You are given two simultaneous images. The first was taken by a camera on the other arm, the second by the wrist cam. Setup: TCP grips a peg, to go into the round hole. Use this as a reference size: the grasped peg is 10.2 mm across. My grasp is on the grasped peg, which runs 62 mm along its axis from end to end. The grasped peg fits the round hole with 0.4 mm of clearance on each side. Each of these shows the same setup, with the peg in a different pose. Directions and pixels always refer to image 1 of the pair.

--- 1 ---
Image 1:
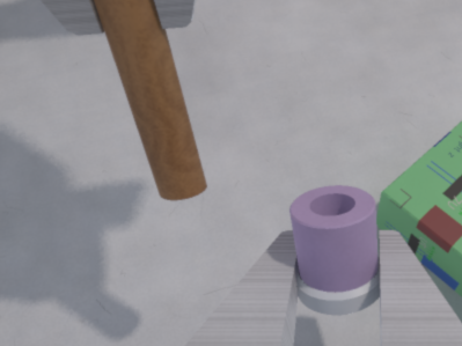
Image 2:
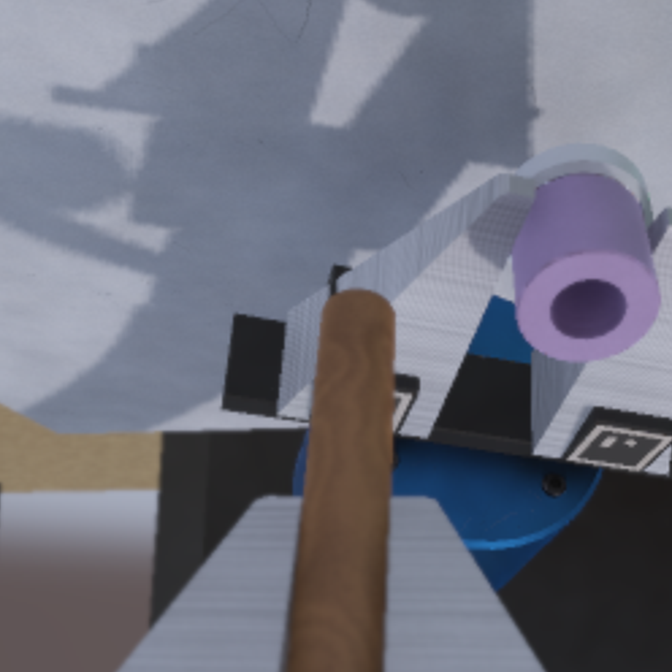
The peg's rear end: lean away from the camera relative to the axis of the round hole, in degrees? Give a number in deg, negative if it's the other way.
0.0
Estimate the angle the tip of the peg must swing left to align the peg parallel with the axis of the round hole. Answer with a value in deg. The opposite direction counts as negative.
-0.3
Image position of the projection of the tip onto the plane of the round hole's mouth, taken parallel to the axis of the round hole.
(192, 217)

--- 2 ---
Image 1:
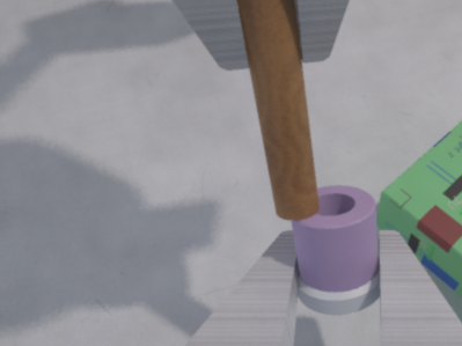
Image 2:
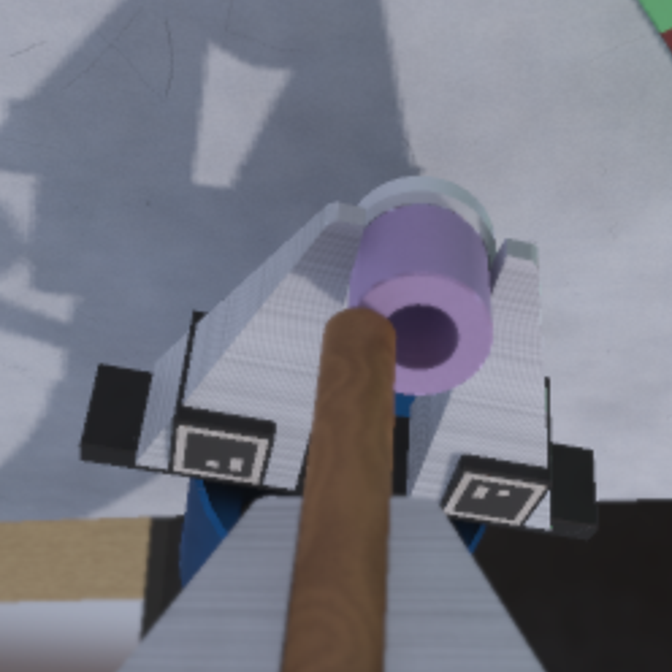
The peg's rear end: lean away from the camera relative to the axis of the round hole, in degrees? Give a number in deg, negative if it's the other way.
0.0
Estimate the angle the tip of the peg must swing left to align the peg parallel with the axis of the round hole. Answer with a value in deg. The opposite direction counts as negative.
0.0
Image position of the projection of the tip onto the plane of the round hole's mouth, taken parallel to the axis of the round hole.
(297, 209)

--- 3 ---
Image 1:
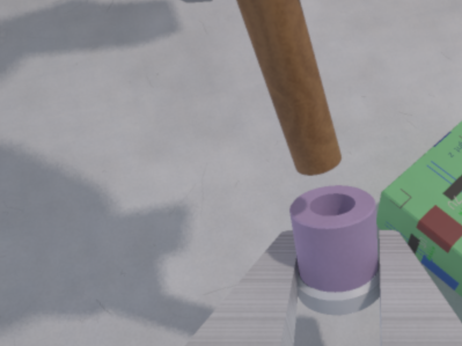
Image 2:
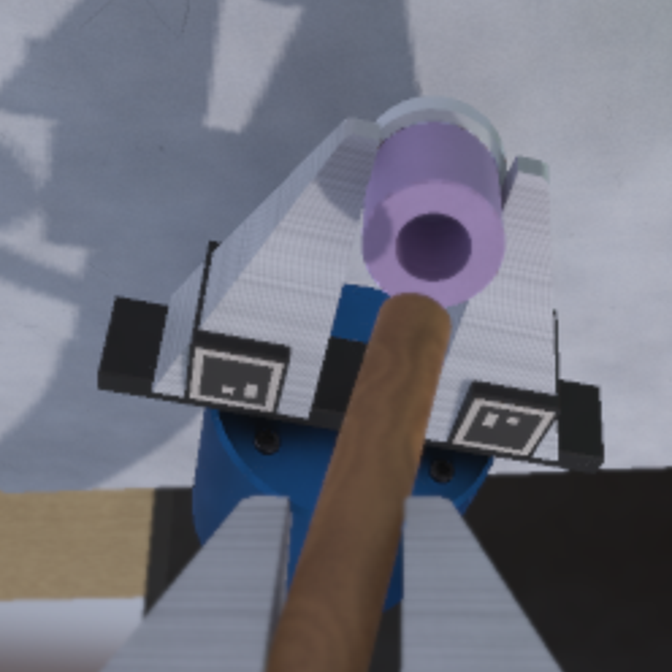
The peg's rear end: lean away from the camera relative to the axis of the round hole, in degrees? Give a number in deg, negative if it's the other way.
-6.7
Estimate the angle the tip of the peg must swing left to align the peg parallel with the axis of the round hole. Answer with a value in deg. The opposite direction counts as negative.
9.3
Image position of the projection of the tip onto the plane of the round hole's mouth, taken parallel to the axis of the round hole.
(324, 214)

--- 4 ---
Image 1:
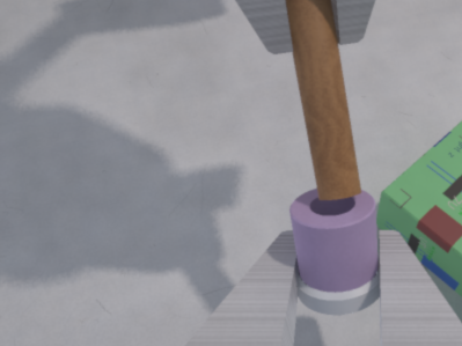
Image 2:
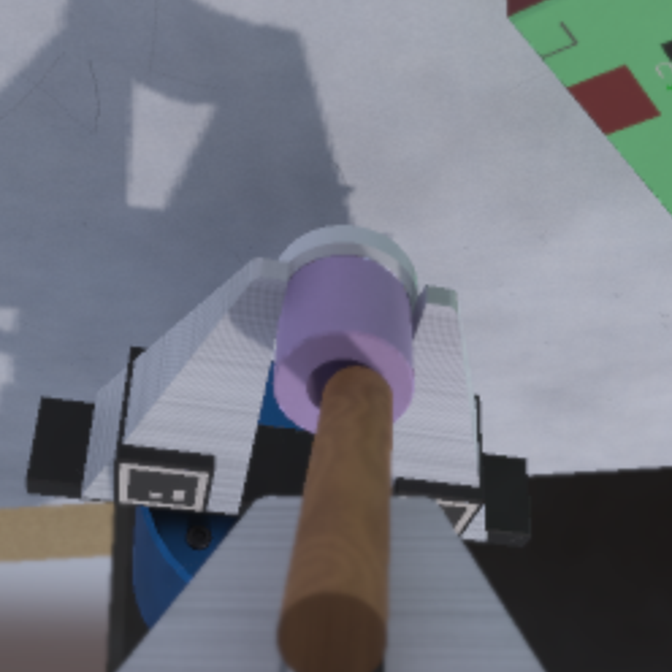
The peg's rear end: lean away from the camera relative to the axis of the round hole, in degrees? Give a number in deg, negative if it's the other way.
19.9
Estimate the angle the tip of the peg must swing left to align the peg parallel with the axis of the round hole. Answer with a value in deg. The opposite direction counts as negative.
4.3
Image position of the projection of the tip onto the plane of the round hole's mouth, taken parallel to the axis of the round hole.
(341, 203)
